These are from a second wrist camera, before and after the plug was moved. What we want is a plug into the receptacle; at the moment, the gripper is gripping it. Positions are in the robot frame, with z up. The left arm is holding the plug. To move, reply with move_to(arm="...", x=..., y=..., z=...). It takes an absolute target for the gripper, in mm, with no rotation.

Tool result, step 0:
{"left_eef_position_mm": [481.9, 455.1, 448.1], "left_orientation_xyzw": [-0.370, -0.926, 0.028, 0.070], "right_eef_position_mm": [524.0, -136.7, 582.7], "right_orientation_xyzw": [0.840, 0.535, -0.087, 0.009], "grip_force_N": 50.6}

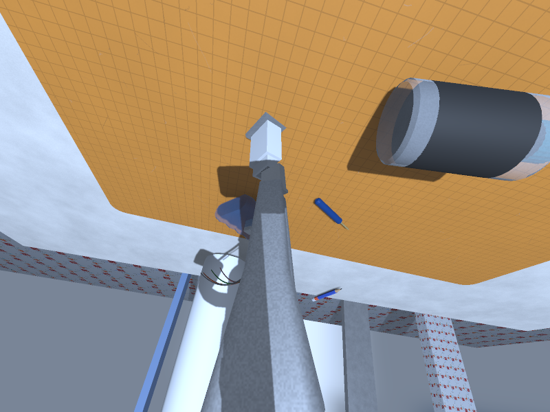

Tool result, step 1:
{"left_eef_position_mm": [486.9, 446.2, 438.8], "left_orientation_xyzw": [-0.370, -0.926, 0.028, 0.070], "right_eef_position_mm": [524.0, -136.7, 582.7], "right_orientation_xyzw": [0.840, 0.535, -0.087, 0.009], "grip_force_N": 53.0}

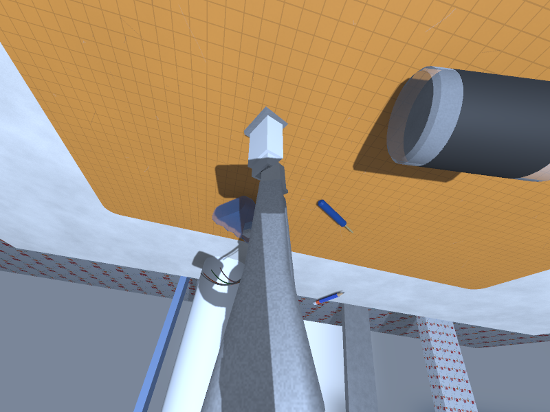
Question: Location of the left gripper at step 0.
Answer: [481.9, 455.1, 448.1]
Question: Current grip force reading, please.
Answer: 53.0 N
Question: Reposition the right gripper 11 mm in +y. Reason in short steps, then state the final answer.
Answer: Now at [524.0, -136.7, 582.7]
Move by [0.0, 11.0, 0.0]
x: 524.0 + 0.0 = 524.0
y: -136.7 + 11.0 = -125.7
z: 582.7 + 0.0 = 582.7
So: move_to(arm="right", x=524.0, y=-125.7, z=582.7)
